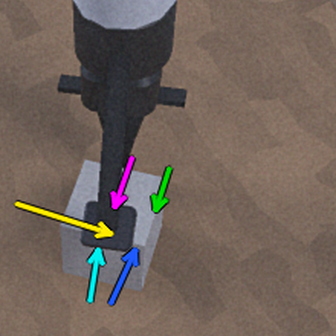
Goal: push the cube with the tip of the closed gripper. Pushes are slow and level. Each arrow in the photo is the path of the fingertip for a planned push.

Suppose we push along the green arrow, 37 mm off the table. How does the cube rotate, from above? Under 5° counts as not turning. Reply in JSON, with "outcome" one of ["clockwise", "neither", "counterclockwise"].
{"outcome": "clockwise"}
